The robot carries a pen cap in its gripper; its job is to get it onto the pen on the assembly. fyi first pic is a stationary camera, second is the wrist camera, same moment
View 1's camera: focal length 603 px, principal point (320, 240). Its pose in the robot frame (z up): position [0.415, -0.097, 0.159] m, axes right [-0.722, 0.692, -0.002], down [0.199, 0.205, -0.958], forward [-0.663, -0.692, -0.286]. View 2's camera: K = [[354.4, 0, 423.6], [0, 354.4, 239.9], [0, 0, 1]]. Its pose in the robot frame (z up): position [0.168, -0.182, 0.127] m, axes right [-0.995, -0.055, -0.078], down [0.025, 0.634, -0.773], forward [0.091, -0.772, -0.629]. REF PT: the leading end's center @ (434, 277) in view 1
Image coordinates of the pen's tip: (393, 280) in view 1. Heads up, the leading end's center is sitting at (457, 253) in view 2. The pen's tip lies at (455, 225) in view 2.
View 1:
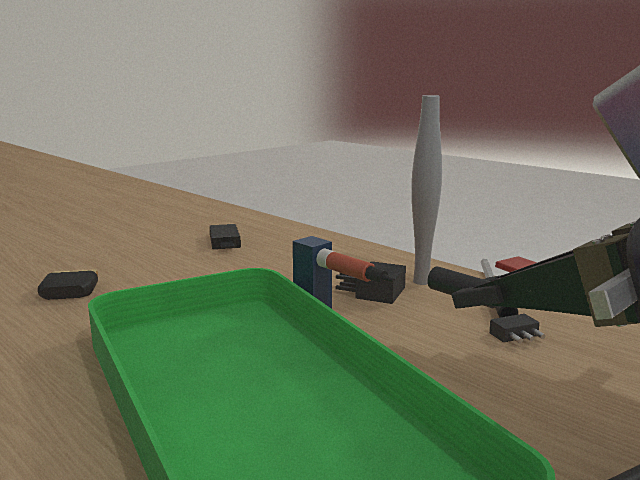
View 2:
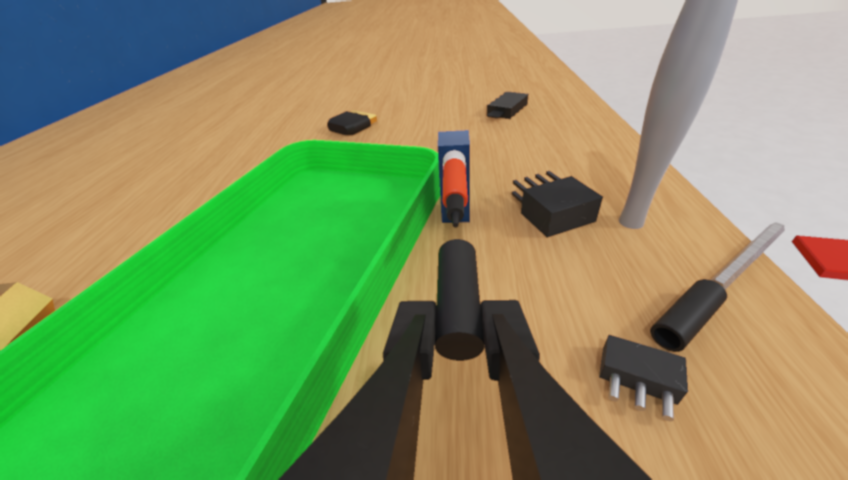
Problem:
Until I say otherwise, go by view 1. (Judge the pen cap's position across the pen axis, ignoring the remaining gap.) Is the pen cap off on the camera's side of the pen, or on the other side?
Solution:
the camera's side

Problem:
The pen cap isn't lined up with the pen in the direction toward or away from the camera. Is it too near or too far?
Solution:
Too near

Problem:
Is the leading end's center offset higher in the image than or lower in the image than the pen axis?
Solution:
Higher

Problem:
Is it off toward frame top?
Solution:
Yes

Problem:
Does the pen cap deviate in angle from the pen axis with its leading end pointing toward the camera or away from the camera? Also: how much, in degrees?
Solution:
0 degrees
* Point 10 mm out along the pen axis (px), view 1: (408, 285)
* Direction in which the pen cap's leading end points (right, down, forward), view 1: [-0.69, -0.21, 0.69]
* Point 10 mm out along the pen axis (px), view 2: (456, 241)
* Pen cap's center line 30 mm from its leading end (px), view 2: (458, 328)
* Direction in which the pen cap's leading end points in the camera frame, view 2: [0.05, -0.63, 0.77]
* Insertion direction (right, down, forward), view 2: [0.05, -0.63, 0.77]
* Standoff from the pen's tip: 26.6 mm
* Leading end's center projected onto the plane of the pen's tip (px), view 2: (455, 207)
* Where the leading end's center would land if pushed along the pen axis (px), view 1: (394, 265)
